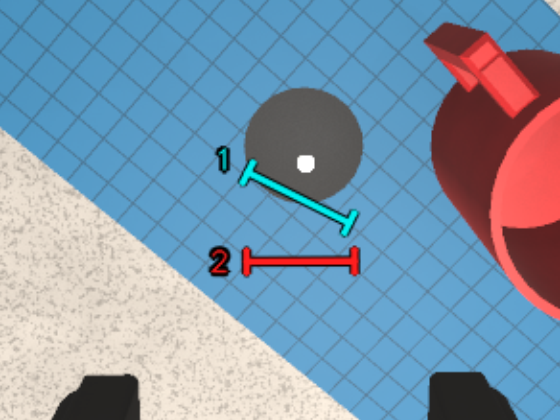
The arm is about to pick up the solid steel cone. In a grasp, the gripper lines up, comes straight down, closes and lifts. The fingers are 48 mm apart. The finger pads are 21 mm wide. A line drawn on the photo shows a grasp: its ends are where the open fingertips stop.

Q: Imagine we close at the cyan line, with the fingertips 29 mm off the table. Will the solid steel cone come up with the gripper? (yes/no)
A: no
